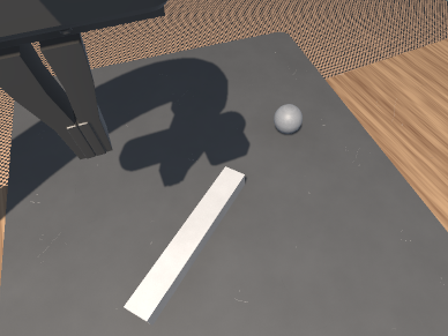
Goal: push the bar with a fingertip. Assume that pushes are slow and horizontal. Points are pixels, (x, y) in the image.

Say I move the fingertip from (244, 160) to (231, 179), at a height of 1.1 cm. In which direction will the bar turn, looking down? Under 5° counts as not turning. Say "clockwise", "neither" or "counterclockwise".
neither
